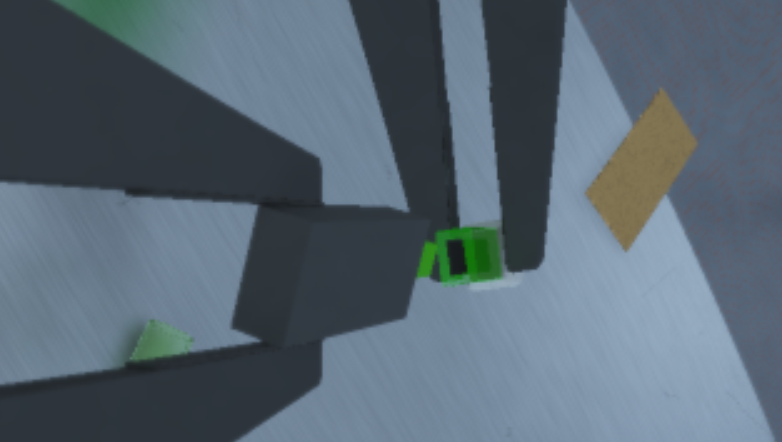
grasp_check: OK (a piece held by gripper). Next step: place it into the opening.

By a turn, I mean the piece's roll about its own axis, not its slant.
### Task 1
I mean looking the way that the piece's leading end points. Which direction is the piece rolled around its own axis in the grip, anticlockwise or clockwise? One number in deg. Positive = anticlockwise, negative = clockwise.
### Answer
-16
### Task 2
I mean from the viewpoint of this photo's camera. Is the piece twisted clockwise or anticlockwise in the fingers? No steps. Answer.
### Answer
clockwise
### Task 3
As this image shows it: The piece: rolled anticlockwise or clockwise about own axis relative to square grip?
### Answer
clockwise
